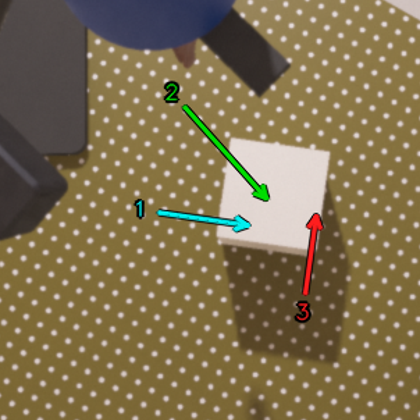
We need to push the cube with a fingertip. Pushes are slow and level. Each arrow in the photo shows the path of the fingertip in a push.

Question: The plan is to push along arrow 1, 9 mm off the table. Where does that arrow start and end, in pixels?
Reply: From (159, 212) to (247, 225)

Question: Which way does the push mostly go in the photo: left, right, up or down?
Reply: right

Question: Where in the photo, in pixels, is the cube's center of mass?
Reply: (273, 200)

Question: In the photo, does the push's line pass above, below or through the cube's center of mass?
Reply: Below it

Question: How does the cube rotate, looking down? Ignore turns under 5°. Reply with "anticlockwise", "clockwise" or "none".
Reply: anticlockwise
